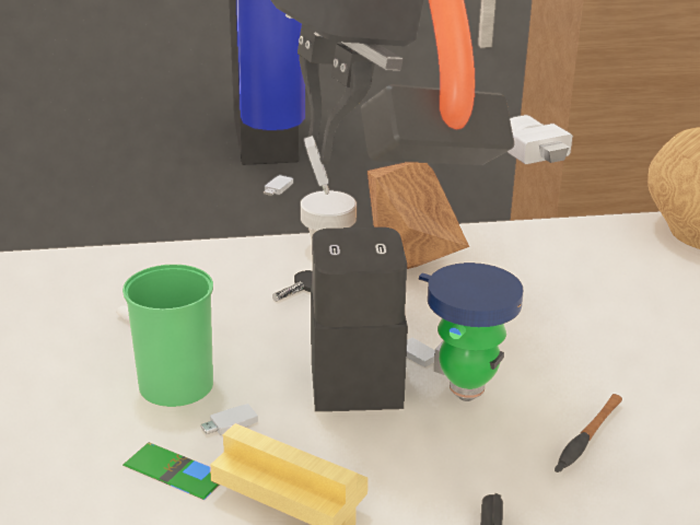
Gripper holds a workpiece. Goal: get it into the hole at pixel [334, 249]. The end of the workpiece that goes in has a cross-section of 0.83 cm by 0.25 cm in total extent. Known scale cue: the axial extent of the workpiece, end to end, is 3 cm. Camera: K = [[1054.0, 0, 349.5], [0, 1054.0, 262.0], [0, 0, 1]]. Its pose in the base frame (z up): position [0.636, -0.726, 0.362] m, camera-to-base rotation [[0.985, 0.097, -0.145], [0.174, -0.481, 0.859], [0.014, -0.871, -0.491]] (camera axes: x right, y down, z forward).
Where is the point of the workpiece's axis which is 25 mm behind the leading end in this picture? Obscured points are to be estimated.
(312, 150)

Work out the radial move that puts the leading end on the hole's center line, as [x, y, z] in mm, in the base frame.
[6.0, -8.8, 0.0]

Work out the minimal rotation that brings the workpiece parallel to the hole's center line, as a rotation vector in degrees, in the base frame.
[-4, 17, 0]

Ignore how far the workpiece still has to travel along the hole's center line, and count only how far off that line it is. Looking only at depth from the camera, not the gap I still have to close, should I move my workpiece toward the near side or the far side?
Toward the near side.

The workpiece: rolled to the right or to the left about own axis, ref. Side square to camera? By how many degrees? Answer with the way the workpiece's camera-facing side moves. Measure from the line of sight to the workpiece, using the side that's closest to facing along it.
Hard to tell from this view: somewhere between 29° left and 4° right. I'd look again from closer, or from another side.

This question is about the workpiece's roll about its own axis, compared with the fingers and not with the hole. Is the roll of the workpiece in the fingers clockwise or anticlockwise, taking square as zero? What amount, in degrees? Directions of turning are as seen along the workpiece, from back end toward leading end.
Unclear from this view: somewhere between 43° clockwise and 10° clockwise. A closer look or another angle would help.

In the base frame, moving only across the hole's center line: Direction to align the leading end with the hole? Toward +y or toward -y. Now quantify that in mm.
-y, 8.8 mm

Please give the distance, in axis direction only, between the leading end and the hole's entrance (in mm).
29.9 mm

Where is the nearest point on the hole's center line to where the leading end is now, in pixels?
(335, 199)

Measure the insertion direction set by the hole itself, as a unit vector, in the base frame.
[0.00, 0.00, -1.00]

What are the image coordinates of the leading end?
(326, 191)

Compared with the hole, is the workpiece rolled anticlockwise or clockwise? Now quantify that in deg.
Unclear from this view: probably between 26° clockwise and 7° anticlockwise. I'd look again from closer, or from another side.

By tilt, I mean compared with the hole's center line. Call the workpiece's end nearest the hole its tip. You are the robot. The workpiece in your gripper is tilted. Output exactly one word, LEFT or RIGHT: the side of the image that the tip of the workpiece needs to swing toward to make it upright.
LEFT

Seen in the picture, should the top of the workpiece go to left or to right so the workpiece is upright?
right

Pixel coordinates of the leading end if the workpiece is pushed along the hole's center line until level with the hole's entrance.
(326, 241)

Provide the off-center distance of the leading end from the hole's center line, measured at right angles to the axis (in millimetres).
10.7 mm
